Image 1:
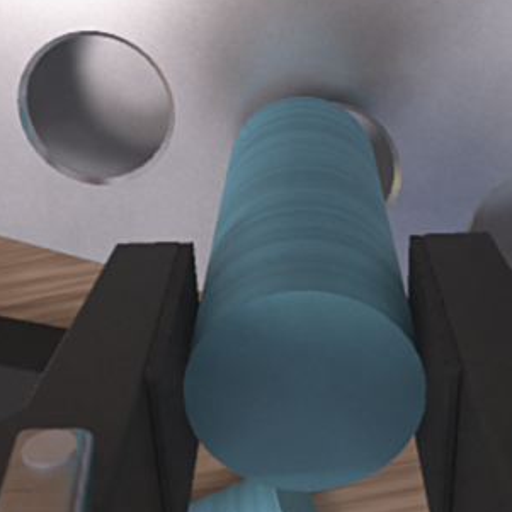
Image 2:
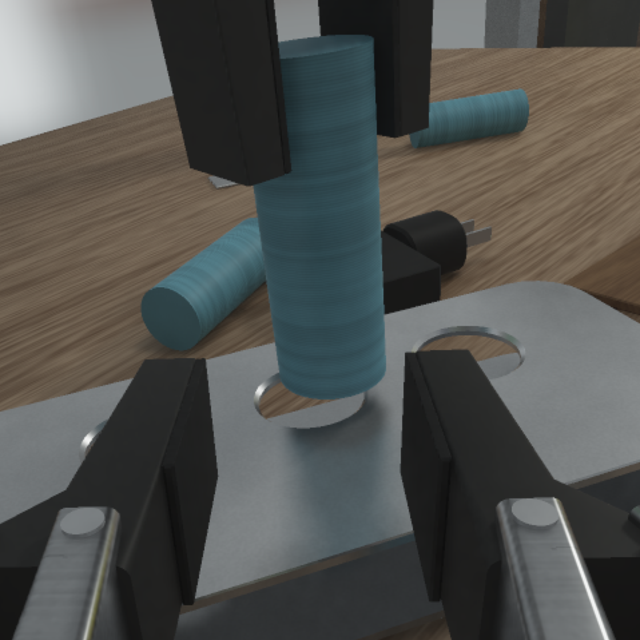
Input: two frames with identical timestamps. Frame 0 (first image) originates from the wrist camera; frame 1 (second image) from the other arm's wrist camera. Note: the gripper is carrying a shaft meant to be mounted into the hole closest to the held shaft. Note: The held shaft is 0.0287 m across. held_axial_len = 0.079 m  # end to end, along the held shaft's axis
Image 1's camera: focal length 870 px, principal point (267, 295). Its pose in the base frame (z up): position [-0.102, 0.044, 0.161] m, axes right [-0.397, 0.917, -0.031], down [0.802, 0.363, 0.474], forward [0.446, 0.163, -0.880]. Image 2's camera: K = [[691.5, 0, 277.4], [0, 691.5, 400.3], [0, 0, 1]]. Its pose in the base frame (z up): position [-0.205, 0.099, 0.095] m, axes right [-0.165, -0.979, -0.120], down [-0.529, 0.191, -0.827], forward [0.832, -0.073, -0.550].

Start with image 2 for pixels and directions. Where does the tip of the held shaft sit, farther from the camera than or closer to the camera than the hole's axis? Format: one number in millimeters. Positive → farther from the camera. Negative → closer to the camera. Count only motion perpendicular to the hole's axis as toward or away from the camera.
-1
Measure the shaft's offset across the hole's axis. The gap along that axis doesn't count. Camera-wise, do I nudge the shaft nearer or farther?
farther
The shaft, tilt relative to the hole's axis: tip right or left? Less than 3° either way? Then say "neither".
neither
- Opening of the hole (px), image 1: (324, 177)
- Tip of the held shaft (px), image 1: (301, 168)
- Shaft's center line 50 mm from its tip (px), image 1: (302, 285)
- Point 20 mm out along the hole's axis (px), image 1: (326, 215)
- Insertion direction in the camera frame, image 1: [0.03, -0.47, 0.88]
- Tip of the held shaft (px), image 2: (332, 369)
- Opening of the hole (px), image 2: (310, 394)
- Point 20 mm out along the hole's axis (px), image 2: (303, 330)
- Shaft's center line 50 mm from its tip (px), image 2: (315, 184)
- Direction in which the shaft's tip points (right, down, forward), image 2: [0.12, 0.83, 0.55]
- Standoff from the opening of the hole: 8 mm
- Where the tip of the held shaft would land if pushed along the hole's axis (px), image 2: (334, 394)
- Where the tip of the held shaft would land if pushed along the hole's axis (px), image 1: (301, 154)
